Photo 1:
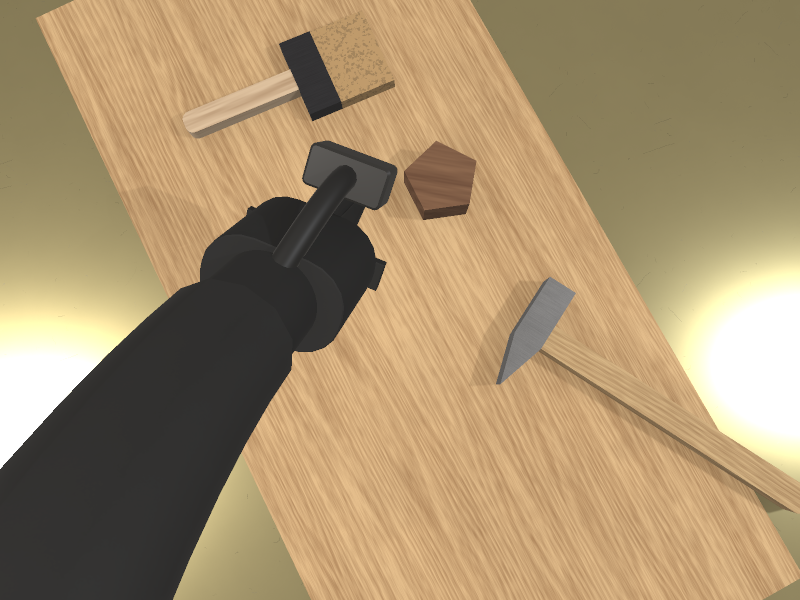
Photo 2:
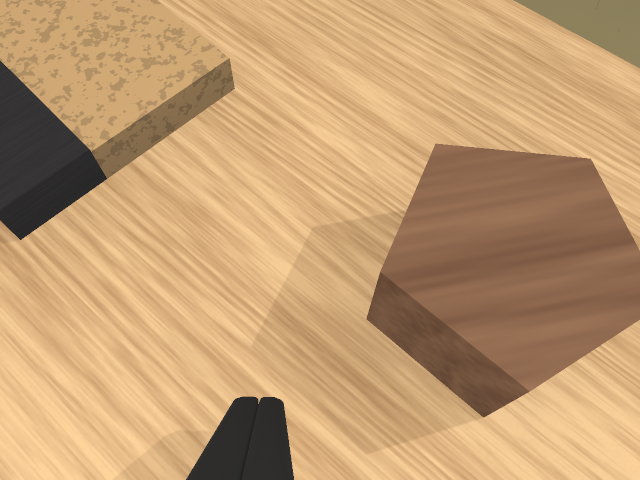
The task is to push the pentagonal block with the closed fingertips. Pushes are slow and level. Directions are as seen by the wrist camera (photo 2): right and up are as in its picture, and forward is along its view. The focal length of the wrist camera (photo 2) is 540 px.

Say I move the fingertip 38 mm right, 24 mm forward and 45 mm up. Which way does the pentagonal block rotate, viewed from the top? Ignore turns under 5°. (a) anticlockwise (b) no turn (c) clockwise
c

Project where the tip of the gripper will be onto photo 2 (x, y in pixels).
(432, 184)

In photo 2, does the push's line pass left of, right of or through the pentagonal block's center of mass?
Left of it
